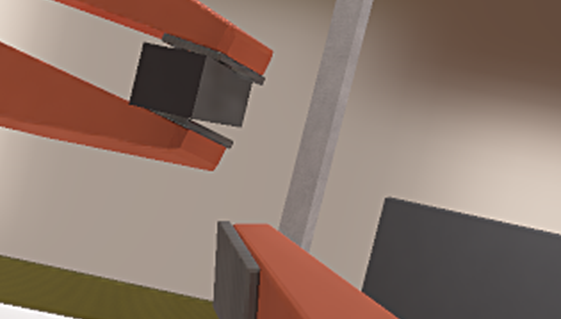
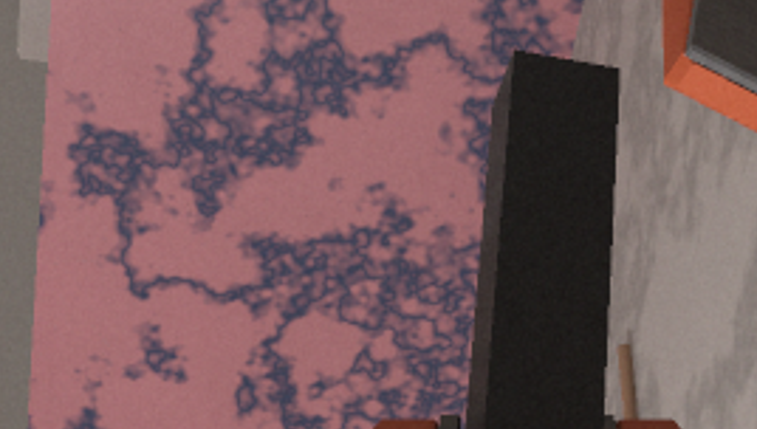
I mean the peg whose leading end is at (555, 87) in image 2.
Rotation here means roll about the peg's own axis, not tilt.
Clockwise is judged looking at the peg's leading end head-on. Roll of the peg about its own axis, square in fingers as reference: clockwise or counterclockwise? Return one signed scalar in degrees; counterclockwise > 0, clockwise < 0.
12
